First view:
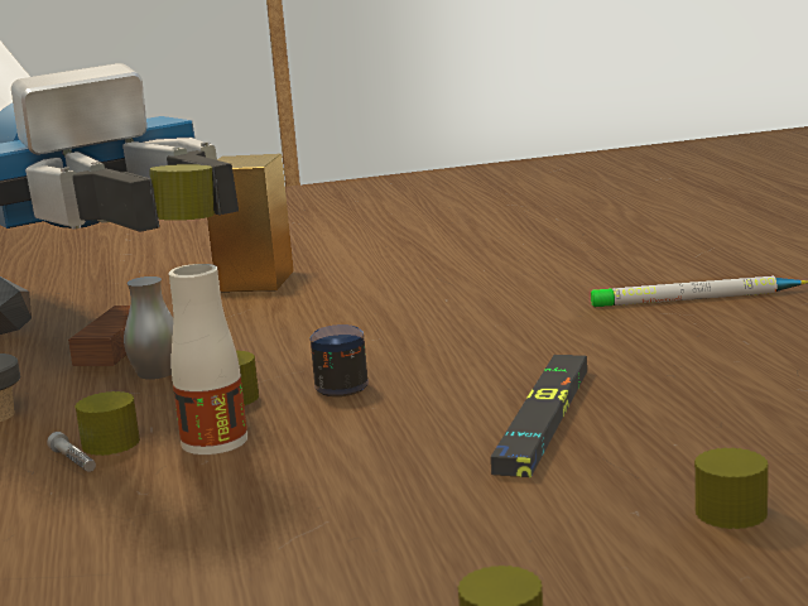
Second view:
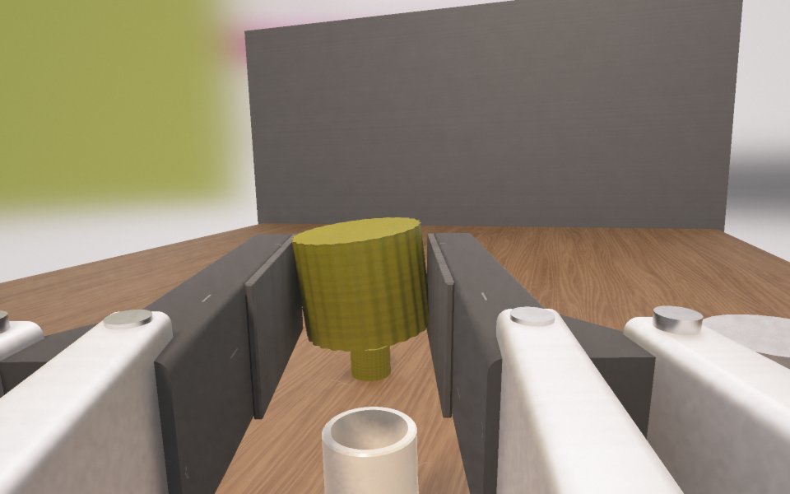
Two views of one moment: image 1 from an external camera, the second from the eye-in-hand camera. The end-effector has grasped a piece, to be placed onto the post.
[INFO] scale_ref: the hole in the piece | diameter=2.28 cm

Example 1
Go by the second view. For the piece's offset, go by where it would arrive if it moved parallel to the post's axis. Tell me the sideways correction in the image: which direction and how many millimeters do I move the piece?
Left, 1 mm

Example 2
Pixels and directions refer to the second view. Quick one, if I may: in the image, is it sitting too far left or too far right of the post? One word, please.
right

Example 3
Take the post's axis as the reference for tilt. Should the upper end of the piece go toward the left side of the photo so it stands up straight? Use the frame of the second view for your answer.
No

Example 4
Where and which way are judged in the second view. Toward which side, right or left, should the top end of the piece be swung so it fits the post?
right

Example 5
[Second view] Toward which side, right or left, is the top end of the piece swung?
left

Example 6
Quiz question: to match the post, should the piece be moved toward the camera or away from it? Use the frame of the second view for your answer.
Away from it

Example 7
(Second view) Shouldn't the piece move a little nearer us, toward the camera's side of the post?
No

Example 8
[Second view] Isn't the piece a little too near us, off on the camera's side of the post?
Yes

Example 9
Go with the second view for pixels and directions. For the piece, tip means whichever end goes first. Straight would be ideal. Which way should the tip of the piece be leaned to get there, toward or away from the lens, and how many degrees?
Toward the lens, 2°
